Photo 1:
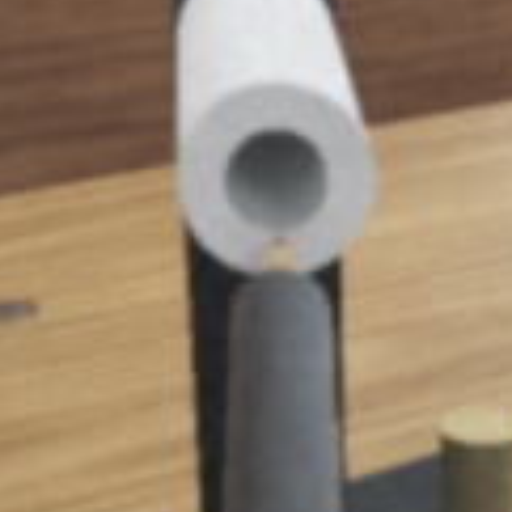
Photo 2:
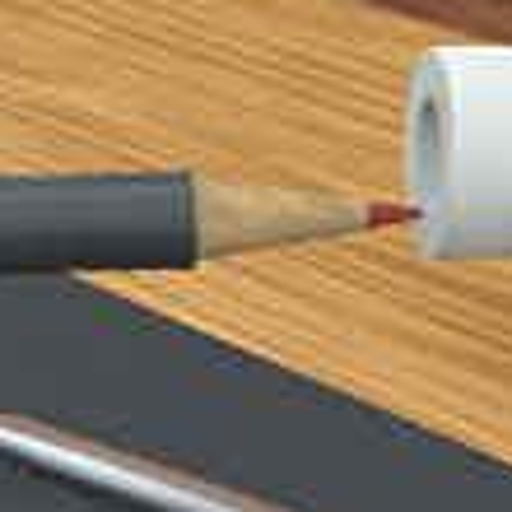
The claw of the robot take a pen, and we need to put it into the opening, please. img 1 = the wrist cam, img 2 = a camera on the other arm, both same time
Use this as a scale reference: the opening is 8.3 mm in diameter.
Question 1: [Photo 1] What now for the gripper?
Tilt the pen's rear end 3 deg right, pivoting on its leading end. Move the pen 4.7 mm towards the camera. Then slide it straight in.
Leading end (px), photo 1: (280, 240)
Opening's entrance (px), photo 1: (276, 180)
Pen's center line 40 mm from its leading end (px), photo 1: (282, 442)
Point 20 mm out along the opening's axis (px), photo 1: (288, 255)
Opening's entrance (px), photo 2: (428, 152)
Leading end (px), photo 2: (421, 213)
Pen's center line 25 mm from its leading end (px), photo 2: (82, 223)
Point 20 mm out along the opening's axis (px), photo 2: (157, 151)
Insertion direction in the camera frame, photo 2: [0.97, 0.00, 0.23]
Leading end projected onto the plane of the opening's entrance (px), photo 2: (424, 213)
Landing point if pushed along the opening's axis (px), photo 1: (280, 239)
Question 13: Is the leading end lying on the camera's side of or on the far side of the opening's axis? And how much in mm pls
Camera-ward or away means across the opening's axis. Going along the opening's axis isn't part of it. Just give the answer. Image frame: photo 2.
Far side, 1.3 mm
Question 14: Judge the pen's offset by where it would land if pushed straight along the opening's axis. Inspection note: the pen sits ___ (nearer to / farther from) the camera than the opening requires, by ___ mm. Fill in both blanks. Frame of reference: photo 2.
Farther from, 1.3 mm
